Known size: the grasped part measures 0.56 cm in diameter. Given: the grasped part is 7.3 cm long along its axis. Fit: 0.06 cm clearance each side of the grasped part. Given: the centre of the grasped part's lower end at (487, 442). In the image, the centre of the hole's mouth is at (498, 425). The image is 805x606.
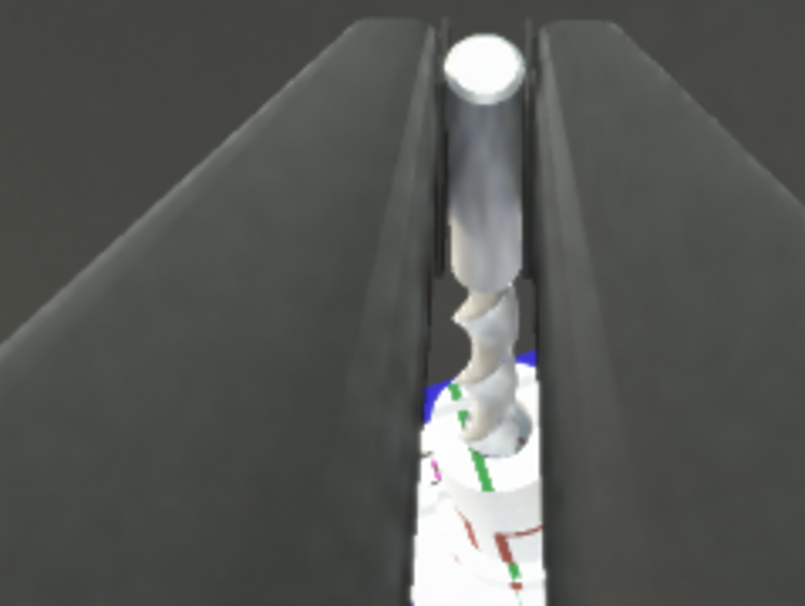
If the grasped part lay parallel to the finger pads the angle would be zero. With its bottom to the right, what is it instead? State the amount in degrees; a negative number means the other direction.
0.6

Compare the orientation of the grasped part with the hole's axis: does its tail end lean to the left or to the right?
right

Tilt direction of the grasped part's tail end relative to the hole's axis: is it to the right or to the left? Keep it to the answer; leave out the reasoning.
right

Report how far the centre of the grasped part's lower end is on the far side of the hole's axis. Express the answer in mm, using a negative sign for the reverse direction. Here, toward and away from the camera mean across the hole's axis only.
-4

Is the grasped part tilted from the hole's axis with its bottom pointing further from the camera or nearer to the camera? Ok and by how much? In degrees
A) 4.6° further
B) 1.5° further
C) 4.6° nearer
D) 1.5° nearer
A

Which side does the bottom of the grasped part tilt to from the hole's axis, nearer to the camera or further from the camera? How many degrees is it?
4.6° further

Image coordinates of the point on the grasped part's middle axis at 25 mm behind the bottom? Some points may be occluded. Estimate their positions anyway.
(486, 338)

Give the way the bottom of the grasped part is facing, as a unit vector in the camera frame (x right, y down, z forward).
[-0.04, 0.52, 0.85]

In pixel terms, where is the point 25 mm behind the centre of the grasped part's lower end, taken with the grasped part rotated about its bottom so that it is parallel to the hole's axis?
(452, 326)

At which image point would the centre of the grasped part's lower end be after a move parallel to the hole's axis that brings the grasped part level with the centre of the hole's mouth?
(495, 466)
